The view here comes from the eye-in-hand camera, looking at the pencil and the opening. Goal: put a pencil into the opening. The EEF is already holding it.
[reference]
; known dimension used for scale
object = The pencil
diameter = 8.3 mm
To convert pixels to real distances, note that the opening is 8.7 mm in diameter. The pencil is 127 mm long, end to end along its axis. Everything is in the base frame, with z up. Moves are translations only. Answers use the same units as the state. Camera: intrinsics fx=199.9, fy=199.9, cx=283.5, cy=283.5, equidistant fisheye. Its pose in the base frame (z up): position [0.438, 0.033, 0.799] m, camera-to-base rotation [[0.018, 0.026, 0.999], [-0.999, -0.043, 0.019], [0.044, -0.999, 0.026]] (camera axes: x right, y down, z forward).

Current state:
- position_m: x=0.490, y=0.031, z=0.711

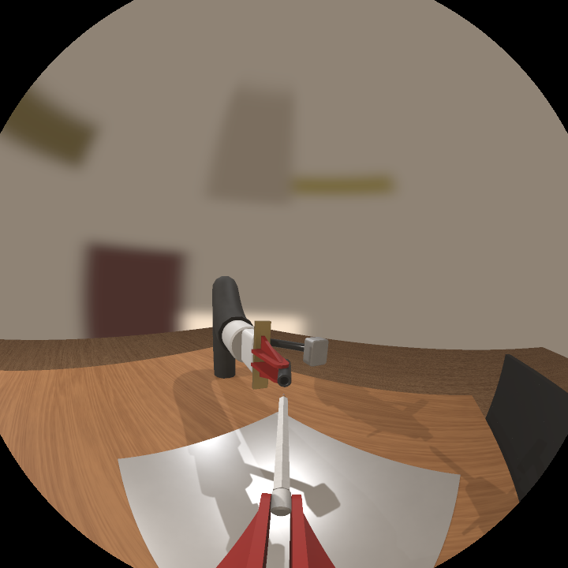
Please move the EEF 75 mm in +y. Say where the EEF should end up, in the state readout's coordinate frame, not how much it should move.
x=0.490, y=0.106, z=0.711
